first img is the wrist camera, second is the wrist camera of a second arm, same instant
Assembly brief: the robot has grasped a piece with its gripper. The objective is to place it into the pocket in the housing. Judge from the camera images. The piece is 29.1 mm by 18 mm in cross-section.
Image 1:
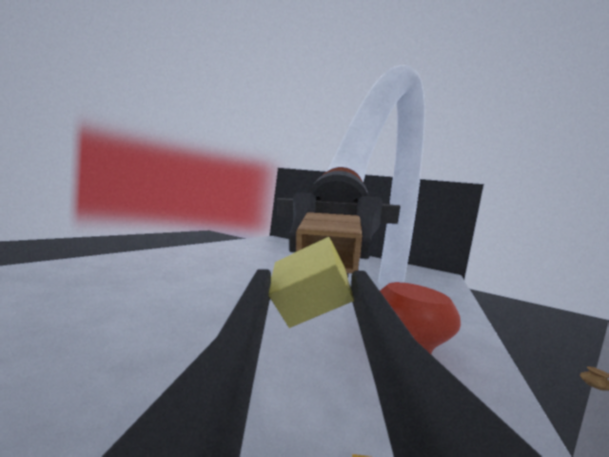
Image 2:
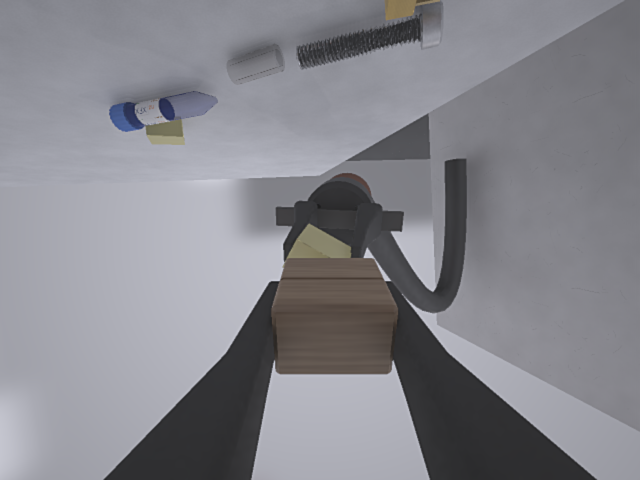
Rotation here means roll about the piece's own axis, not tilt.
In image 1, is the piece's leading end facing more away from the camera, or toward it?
Away

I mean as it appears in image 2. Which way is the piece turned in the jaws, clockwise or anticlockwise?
Clockwise

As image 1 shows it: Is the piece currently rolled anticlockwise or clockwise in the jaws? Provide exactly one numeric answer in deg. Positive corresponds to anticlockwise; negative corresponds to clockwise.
28

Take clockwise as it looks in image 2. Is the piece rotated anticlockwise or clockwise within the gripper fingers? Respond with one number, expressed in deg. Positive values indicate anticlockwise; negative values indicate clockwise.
-28
